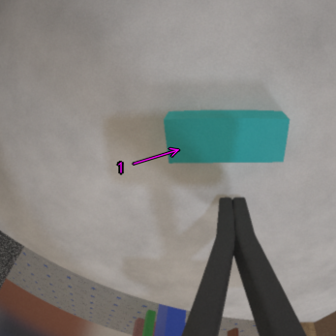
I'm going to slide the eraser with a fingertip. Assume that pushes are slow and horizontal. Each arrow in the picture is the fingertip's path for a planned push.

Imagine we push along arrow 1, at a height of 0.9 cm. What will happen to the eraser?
It slides along with almost no turn.
